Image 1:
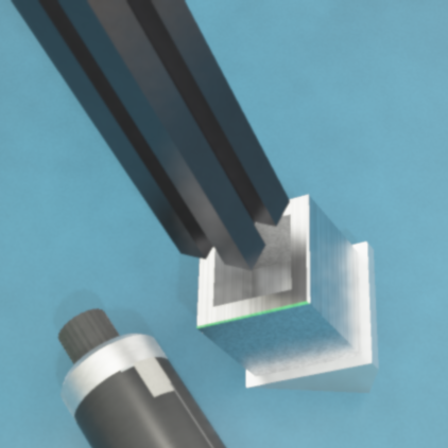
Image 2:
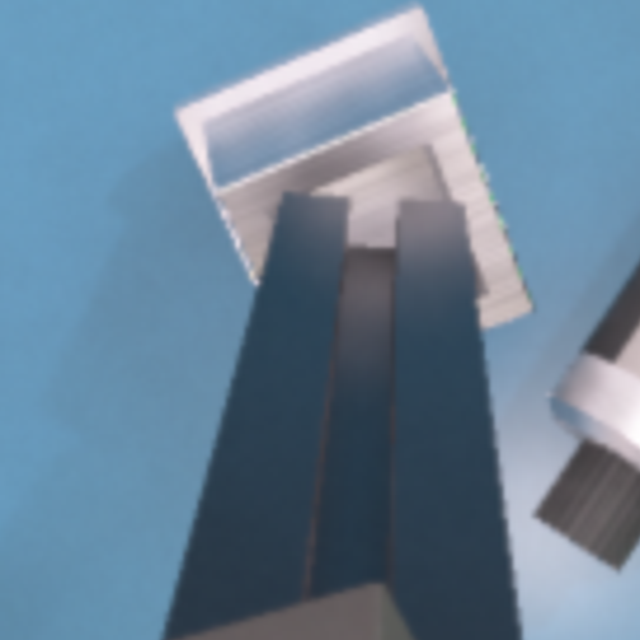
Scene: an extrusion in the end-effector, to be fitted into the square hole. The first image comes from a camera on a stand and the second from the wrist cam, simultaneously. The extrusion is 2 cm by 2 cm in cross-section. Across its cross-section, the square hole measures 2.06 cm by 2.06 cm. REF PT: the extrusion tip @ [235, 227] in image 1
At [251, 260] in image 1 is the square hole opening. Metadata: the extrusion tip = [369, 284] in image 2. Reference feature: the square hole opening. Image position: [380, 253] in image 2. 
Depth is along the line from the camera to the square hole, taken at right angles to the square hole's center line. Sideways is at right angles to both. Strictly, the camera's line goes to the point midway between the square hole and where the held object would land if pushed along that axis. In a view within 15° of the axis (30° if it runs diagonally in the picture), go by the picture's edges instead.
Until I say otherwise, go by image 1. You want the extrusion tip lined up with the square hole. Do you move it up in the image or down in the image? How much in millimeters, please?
2.7 mm down
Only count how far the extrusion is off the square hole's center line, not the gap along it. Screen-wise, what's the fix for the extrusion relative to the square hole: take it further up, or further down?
Take it further down on the screen.
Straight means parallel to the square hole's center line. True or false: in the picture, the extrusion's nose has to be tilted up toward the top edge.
True
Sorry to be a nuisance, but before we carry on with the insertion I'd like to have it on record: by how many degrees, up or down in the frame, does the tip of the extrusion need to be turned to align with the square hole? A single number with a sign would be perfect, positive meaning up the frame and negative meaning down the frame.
+10°
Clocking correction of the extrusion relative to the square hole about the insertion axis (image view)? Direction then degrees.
CCW 25 deg
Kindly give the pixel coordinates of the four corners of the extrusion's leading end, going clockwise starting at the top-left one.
[220, 187], [290, 201], [251, 271], [180, 253]
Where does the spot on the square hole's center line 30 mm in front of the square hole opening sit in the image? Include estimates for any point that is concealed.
[189, 198]
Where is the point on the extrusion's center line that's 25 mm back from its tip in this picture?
[194, 159]
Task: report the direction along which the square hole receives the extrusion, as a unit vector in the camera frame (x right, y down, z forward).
[0.48, 0.45, 0.75]
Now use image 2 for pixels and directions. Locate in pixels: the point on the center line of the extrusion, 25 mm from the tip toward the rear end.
[364, 356]
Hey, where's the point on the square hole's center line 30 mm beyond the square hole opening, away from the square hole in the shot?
[421, 349]
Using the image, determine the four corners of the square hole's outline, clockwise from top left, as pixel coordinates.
[265, 211], [430, 141], [490, 293], [333, 360]
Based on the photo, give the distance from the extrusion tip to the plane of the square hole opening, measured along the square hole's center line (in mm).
11.2
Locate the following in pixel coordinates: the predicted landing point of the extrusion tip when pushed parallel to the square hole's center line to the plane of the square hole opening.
[356, 251]
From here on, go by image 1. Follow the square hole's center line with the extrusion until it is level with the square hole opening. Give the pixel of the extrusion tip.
[257, 250]
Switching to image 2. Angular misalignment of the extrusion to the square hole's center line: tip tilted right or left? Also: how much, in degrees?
7° right
